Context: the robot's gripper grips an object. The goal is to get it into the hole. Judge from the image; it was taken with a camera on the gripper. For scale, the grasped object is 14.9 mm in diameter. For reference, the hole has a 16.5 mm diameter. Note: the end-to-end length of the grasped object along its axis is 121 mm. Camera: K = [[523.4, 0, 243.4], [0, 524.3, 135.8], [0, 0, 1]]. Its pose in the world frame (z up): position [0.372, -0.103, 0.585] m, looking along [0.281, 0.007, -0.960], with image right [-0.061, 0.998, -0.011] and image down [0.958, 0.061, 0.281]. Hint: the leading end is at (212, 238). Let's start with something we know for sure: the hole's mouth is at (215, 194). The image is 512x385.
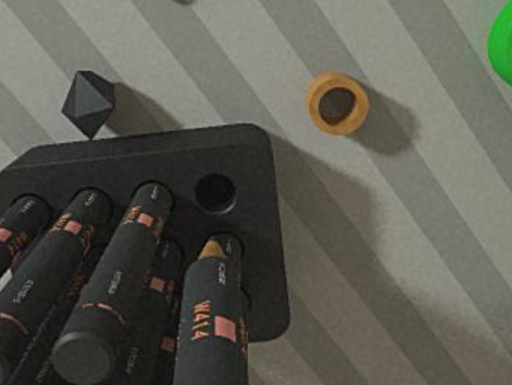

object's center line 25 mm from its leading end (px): (212, 277)
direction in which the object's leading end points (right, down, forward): [-0.05, -0.24, 0.97]
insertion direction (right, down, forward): [0.01, -0.28, 0.96]
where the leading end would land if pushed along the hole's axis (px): (219, 188)

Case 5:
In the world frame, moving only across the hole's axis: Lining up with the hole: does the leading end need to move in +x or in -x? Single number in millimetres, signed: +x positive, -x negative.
3

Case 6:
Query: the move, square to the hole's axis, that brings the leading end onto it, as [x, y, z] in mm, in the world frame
[2.6, -1.7, 0.0]

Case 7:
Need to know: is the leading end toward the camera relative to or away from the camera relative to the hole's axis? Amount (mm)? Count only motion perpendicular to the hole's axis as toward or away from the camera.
3 mm toward

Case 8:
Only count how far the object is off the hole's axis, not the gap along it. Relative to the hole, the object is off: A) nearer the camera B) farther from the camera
A

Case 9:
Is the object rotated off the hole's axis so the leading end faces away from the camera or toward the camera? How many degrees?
3 deg away

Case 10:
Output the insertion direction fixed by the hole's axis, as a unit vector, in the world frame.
[0.00, 0.00, -1.00]

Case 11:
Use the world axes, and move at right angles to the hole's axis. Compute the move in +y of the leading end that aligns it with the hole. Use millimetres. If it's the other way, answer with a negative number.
-2

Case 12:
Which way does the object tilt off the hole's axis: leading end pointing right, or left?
left
